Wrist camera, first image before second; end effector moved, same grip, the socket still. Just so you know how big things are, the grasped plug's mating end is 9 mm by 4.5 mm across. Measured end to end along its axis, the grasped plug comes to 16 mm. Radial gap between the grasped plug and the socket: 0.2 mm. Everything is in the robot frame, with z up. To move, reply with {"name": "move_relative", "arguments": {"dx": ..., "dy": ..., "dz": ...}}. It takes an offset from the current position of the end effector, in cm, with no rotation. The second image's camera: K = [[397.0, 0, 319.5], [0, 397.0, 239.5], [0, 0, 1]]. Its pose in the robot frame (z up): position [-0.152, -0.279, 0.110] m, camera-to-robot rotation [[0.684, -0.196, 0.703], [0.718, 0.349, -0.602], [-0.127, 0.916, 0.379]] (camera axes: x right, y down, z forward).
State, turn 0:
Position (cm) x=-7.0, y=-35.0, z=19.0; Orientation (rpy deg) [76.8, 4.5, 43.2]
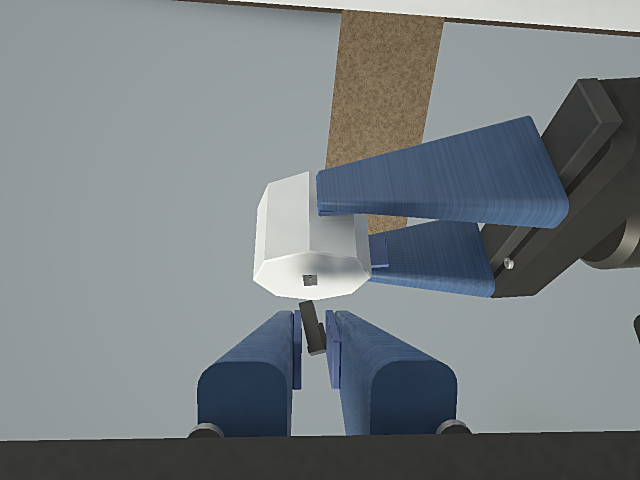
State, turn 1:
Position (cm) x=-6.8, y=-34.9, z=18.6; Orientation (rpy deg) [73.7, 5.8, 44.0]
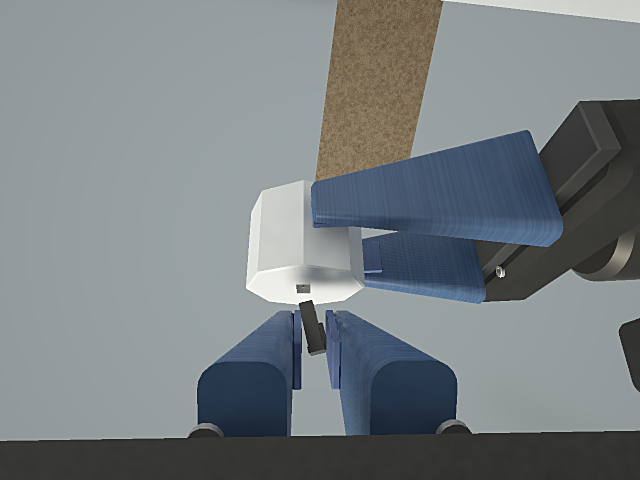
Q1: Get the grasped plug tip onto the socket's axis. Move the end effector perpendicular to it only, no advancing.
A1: {"name": "move_relative", "arguments": {"dx": 0.3, "dy": -0.4, "dz": 0.6}}

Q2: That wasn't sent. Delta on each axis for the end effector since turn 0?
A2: x=0.2, y=0.1, z=-0.4

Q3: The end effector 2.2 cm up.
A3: {"name": "move_relative", "arguments": {"dx": 0.0, "dy": 0.0, "dz": 2.2}}
